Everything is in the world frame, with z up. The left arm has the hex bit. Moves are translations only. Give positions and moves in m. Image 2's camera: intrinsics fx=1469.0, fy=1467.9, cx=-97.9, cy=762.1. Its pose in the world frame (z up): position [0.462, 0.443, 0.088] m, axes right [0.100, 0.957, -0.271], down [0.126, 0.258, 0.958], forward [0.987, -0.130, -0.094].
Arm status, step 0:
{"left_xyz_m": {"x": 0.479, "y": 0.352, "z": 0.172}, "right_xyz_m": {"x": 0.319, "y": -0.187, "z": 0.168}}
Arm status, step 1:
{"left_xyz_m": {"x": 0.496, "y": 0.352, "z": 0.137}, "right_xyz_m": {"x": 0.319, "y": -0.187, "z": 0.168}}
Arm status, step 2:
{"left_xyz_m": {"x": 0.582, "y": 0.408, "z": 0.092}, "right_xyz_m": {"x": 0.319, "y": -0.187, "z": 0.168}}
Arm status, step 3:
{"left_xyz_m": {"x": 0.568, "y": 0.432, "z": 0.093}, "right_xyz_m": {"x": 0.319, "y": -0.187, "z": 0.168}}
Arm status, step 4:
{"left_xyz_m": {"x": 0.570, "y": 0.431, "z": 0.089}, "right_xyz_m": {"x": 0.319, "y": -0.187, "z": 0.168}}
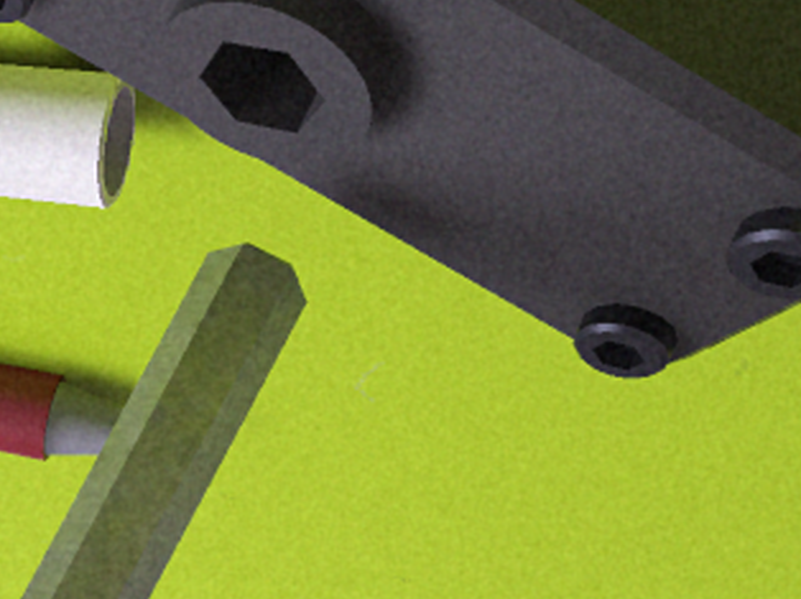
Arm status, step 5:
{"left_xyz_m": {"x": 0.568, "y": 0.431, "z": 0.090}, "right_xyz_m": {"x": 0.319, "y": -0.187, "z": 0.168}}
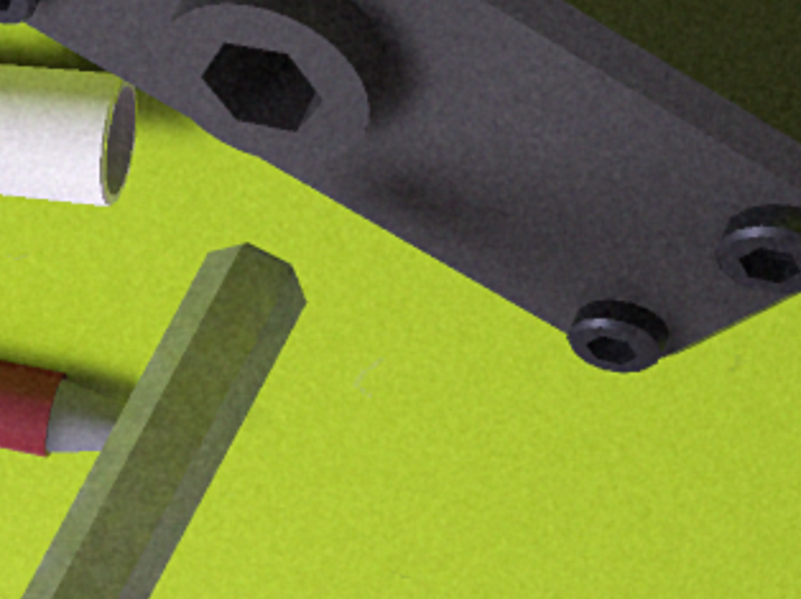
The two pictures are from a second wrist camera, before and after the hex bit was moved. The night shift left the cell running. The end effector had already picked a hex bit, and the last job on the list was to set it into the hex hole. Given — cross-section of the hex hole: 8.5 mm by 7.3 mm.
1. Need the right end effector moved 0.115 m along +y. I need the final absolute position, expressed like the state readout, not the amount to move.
{"x": 0.319, "y": -0.072, "z": 0.168}
